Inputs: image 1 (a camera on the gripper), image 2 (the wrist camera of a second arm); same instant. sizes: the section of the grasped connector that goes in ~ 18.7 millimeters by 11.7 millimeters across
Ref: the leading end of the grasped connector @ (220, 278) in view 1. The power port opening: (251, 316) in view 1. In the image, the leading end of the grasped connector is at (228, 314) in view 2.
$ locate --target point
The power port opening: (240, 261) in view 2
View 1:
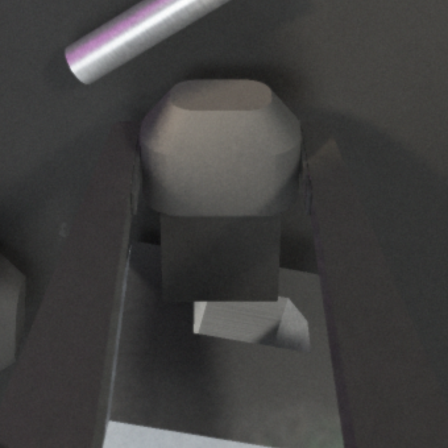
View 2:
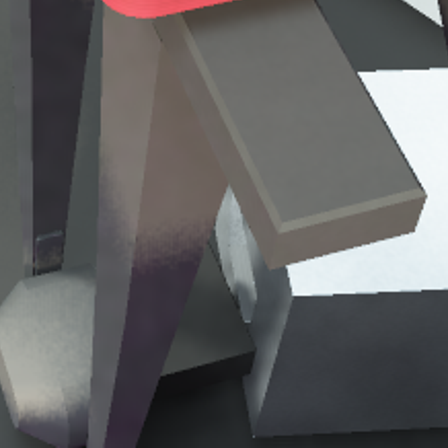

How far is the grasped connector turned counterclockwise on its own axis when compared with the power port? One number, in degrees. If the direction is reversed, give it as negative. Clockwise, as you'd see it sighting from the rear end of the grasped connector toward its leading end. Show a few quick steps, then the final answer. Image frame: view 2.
Across its leading end, its midline runs from (205, 262) to (252, 369)
Matched to the power port, that would run from (205, 262) to (252, 369)
So it's rolled about 0°
Answer: 0
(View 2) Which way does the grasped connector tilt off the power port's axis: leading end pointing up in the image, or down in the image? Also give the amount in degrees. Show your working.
Leading end at (228, 314)
30 mm back along its center line: (37, 365)
If it were straight, that would be at (28, 324)
The difference has a component of 41.1 px down in the image
At about 7.04 px/mm, that's 41.1 / 7.04 = 5.8 mm
Its rear end leans asin(5.8 / 30) = 11° that way, so its leading end points up in the image
Answer: Up, 11 degrees
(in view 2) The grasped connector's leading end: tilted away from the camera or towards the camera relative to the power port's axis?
Away
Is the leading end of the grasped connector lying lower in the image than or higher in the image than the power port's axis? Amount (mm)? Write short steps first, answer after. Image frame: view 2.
Leading end at (228, 314), power port at (240, 261)
Gap along the axis ≈ 2.2 mm
Pushed straight in, it lands at (242, 313)
Its miss has a component of 52.4 px down in the image
Scale that way ≈ 6.87 px/mm
Offset = 52.4 / 6.87 = 7.6 mm
Answer: Lower, 7.6 mm
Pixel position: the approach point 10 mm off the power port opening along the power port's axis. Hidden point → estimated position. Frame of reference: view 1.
(266, 268)
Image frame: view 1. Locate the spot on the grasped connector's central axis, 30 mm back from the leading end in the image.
(220, 124)
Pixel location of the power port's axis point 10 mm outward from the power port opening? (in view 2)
(174, 264)
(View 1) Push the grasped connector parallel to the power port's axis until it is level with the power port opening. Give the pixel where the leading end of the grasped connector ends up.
(217, 288)
